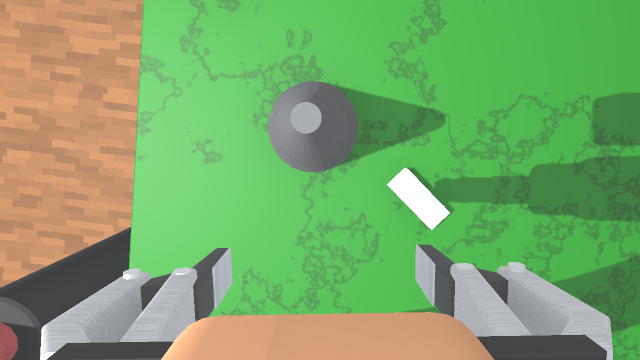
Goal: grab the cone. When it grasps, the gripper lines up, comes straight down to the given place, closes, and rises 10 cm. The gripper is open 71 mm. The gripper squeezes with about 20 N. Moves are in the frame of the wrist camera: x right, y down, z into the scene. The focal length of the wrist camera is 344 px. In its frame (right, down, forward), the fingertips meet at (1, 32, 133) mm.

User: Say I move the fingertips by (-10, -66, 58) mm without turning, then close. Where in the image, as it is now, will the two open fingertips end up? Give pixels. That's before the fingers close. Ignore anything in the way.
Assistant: (240, 119) and (368, 117)

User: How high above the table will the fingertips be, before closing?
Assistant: 131 mm

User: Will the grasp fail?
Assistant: No
